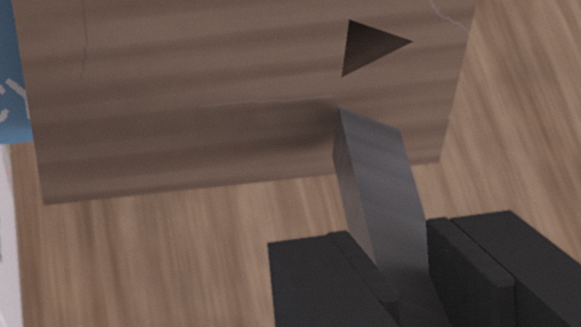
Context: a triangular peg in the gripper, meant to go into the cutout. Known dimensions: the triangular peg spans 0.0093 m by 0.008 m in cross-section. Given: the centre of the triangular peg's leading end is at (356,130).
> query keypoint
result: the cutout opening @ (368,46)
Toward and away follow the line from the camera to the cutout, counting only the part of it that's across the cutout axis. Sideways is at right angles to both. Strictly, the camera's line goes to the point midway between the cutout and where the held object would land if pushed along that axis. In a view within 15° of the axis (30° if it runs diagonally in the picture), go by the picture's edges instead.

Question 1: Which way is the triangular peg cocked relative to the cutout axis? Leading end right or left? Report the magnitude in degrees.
6° right

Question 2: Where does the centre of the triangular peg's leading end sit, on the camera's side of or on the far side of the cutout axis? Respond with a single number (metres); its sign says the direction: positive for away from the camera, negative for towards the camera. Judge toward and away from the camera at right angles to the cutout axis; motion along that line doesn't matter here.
0.012

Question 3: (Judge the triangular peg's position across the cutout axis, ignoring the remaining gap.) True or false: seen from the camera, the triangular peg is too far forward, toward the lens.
False

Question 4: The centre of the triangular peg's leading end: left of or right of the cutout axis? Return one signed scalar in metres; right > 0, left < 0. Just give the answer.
-0.005

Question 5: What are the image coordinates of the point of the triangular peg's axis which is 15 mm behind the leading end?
(380,226)

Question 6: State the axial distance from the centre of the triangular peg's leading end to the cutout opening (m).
0.002

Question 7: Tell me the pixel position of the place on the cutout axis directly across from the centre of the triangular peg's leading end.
(372,56)

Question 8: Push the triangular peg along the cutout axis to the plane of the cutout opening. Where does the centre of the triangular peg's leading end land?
(352,120)

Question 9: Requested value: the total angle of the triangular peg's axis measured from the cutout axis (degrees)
6
